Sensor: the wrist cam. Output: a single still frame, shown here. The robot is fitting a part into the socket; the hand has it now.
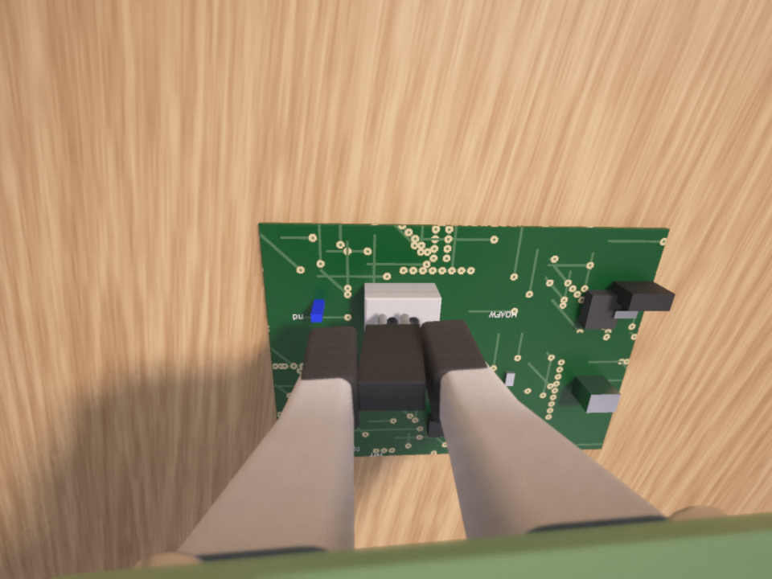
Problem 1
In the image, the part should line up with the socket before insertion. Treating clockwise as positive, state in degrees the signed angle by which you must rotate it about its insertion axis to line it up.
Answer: +3°
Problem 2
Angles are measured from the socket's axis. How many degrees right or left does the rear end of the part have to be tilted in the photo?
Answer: 5° right.
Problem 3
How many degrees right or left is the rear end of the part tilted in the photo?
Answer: 5° left.
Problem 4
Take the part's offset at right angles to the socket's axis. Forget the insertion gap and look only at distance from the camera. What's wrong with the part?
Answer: Too close to the camera.
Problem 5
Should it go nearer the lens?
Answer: No
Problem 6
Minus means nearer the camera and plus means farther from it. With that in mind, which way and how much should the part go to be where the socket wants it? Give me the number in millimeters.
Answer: +3.6 mm
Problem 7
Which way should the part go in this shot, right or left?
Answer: It should go right.
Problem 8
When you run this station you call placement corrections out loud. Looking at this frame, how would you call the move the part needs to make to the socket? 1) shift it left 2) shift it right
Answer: 2
